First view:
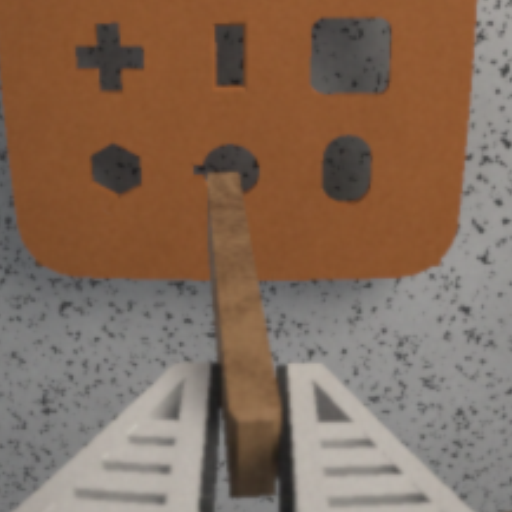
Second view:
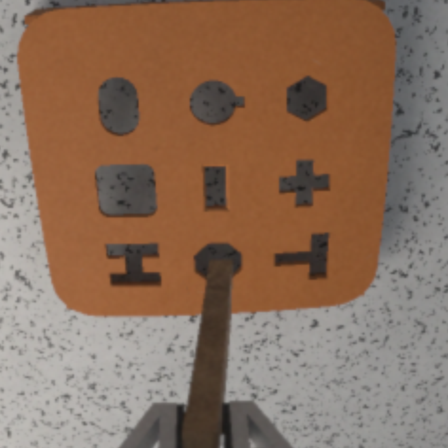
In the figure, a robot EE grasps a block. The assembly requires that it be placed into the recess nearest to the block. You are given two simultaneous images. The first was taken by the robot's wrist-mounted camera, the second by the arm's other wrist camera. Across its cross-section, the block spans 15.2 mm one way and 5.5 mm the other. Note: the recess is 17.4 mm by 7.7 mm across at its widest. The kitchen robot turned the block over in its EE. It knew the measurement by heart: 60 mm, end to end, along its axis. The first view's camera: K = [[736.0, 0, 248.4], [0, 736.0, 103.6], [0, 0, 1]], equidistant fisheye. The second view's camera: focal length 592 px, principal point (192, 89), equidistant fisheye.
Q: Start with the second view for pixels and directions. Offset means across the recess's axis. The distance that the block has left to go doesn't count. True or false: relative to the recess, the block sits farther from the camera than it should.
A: False
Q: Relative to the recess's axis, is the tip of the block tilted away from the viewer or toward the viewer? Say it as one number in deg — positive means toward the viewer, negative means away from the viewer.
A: -4
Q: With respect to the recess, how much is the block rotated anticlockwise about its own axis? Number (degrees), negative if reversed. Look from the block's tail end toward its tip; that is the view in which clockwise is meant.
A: -1
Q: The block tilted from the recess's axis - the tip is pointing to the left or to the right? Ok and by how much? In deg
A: right, 5°
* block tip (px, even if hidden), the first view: (222, 208)
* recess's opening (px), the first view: (229, 57)
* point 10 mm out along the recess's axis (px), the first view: (227, 66)
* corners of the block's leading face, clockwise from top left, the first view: (211, 175), (233, 174), (232, 240), (212, 240)
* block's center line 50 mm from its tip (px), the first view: (246, 401)
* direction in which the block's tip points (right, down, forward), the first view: [-0.09, -0.35, 0.93]
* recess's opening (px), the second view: (216, 188)
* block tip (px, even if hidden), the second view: (221, 284)
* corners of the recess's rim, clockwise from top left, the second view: (204, 167), (225, 166), (226, 208), (206, 209)
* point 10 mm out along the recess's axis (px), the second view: (217, 200)
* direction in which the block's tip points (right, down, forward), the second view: [0.10, -0.22, 0.97]
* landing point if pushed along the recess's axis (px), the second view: (211, 163)
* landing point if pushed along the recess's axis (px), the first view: (234, 94)
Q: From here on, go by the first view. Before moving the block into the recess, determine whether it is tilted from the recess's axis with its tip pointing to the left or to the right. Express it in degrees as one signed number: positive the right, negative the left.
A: -6
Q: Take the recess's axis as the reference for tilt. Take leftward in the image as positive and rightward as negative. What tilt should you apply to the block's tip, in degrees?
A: -6°
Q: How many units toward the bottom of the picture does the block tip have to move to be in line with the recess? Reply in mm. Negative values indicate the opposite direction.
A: -10.4
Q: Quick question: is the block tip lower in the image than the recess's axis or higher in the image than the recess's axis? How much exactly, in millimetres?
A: lower, 10.4 mm
